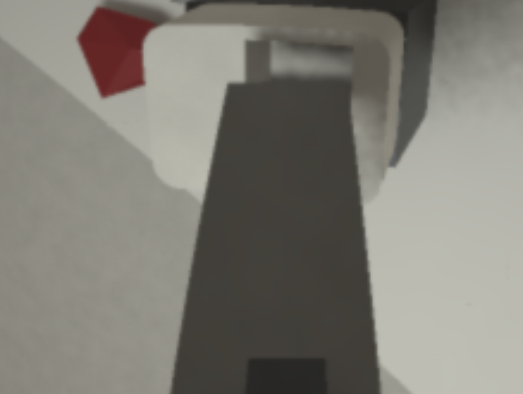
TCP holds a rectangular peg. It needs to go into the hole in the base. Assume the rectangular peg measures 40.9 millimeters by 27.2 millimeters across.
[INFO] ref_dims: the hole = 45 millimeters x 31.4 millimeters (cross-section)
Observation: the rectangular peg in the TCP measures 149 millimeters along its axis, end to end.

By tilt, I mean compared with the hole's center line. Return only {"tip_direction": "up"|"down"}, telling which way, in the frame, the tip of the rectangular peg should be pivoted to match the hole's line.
{"tip_direction": "down"}

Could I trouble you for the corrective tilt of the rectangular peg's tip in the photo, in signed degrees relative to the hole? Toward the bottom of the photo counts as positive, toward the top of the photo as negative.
+8.4°

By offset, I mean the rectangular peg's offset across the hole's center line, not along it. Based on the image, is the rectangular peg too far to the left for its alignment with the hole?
No

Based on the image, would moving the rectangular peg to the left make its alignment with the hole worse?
No

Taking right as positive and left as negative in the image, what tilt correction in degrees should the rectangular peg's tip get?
13.0°
